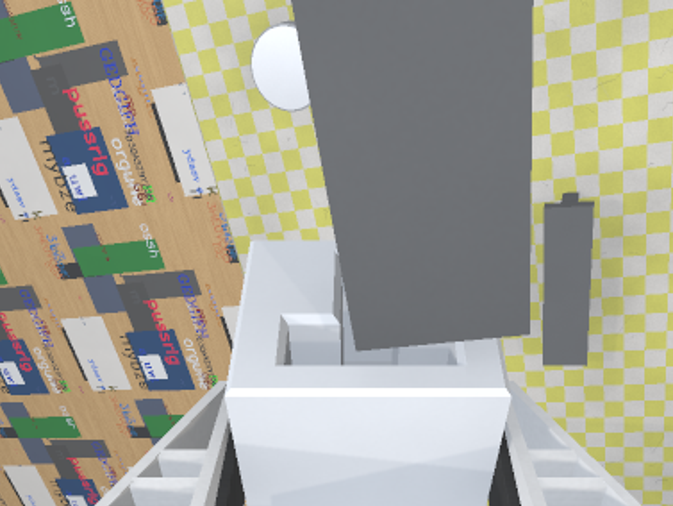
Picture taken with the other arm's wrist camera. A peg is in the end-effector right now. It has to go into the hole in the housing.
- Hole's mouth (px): (370, 303)
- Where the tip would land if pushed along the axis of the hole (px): (436, 308)
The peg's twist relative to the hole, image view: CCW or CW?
CW
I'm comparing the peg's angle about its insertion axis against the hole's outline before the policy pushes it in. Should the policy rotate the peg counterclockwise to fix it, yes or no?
Yes.
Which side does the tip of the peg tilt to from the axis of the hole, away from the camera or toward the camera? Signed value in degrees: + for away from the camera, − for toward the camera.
-7
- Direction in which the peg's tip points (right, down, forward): [0.15, 0.74, 0.66]
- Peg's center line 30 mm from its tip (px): (417, 63)
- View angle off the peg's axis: 58°
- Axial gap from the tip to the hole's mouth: 2 mm
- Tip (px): (438, 296)
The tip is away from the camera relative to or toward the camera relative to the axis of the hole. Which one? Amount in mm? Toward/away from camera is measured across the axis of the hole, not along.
0 mm
